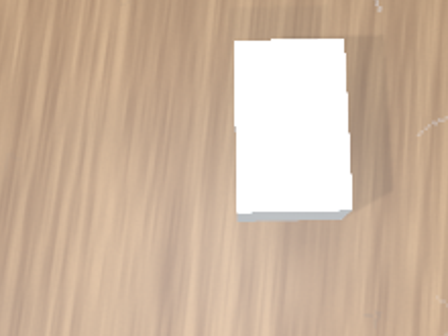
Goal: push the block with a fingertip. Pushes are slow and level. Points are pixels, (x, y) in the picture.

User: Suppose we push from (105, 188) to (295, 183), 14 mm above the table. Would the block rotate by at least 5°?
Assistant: Yes
